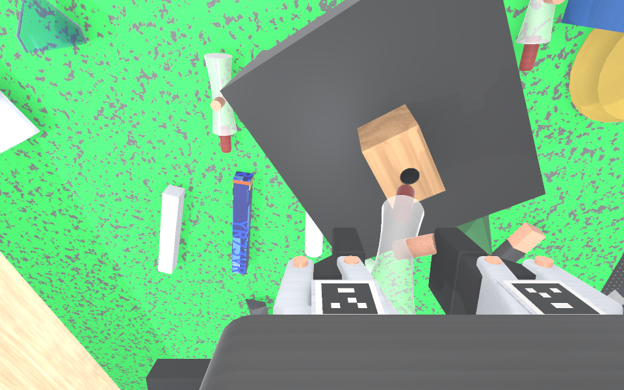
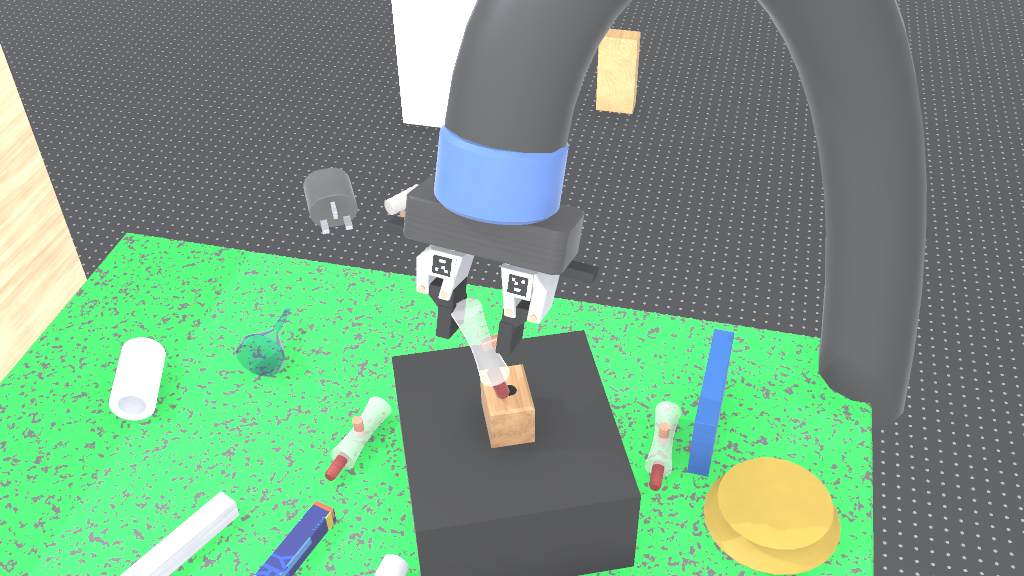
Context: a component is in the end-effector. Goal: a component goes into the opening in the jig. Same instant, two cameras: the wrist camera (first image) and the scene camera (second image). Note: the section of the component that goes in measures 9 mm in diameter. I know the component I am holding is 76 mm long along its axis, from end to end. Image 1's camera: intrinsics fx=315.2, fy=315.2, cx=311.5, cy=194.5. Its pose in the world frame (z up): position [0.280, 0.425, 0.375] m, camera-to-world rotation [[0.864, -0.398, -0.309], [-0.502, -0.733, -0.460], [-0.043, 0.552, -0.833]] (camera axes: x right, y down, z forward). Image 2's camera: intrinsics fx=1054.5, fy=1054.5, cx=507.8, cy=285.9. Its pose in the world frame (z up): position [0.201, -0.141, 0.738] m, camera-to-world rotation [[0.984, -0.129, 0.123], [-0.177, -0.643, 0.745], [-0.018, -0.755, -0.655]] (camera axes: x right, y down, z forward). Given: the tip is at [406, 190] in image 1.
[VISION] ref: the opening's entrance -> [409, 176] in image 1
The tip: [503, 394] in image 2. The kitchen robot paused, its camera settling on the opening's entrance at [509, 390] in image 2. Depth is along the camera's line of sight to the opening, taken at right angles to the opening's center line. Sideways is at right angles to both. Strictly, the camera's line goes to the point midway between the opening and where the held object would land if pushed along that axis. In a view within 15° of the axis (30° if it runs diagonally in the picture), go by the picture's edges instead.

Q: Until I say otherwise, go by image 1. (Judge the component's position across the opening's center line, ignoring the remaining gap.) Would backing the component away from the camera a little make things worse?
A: Yes

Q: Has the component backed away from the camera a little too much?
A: Yes
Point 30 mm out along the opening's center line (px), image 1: [424, 210]
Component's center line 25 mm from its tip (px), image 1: [401, 220]
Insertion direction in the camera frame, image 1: [0.04, -0.55, 0.83]
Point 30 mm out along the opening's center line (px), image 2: [508, 357]
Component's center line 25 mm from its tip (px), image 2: [492, 368]
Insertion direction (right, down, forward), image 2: [0.02, 0.76, 0.66]
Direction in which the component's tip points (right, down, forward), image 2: [0.30, 0.75, 0.60]
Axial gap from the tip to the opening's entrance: 2 mm
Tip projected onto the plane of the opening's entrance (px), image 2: [503, 397]
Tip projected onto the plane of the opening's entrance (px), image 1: [405, 187]
